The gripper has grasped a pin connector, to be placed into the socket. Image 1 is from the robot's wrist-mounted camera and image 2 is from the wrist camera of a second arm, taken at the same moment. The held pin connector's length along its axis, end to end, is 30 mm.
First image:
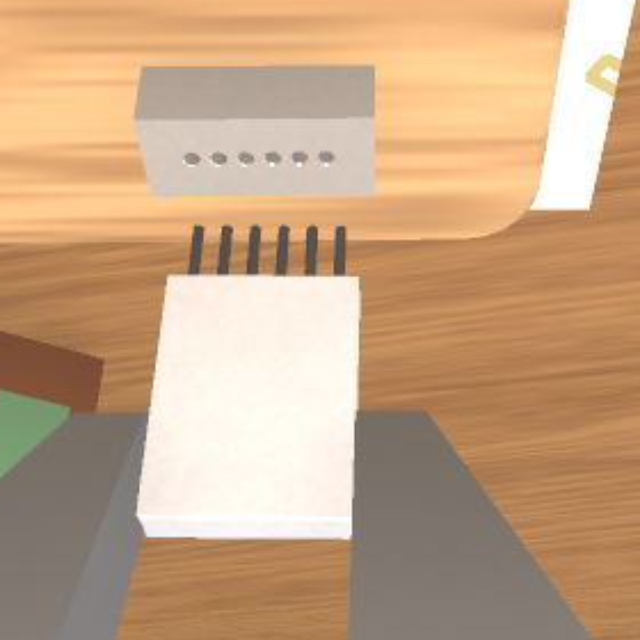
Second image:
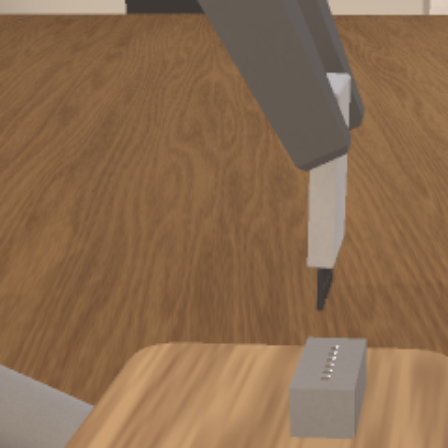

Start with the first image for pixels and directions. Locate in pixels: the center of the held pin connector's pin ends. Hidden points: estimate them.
(269, 229)
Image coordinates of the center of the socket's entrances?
(259, 159)
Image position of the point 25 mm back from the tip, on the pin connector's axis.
(251, 473)
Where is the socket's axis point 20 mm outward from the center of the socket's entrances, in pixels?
(247, 322)
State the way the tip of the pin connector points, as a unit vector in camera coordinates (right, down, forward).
[0.01, -0.88, 0.48]
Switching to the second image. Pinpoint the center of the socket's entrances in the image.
(329, 362)
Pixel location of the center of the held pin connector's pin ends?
(325, 295)
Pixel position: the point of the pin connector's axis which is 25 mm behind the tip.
(330, 119)
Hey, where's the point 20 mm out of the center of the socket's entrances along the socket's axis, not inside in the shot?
(327, 229)
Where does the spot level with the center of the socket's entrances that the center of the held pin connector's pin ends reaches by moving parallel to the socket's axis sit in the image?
(326, 358)
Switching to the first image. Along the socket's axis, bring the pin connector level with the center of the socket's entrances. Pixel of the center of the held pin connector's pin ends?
(274, 153)
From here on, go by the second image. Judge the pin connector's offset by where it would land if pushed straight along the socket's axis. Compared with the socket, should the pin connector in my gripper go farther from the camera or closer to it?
It should go closer to the camera.
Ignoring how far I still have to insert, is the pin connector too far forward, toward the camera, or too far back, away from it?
It's too far back.
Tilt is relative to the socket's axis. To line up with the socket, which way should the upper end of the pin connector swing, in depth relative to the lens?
Away from the lens
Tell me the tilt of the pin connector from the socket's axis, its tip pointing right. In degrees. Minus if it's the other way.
-3
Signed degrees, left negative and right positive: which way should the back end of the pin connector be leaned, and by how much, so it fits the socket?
-3°
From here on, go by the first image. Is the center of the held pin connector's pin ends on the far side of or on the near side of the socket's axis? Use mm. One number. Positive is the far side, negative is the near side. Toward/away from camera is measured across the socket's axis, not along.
-1
